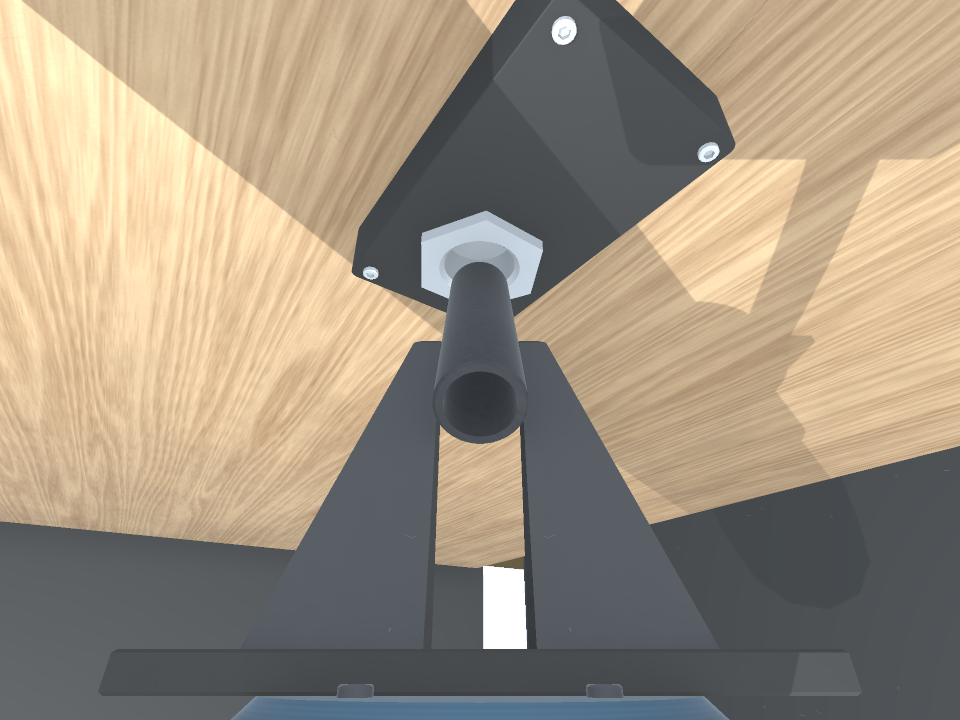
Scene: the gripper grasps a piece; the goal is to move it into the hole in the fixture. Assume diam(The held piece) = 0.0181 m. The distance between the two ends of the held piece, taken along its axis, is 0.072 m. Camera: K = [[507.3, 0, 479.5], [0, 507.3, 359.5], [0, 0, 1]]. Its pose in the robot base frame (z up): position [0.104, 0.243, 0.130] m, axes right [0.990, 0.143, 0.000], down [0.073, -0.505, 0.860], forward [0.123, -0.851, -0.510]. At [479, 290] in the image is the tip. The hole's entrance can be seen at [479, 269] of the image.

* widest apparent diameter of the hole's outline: 70 px
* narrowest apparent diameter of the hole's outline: 47 px
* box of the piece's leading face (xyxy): [450, 261, 508, 317]
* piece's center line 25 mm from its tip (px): [479, 317]
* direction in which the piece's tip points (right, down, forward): [0.00, -0.42, 0.91]
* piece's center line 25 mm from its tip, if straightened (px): [479, 358]
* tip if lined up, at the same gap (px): [479, 287]
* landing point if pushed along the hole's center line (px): [479, 272]
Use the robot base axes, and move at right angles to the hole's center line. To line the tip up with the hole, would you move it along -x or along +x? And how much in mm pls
0.2 mm -x
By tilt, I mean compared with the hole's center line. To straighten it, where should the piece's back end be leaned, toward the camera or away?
It should be leaned away from the camera.
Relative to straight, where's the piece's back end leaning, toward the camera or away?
It's leaning toward the camera.
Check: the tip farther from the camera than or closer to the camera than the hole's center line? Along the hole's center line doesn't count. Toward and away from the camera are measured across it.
farther
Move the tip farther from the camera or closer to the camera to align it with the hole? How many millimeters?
1.4 mm closer
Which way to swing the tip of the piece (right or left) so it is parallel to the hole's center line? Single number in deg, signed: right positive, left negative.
0
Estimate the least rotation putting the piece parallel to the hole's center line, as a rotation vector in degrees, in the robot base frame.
[34, 5, 0]
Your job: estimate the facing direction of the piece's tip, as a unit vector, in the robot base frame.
[0.08, -0.56, -0.83]
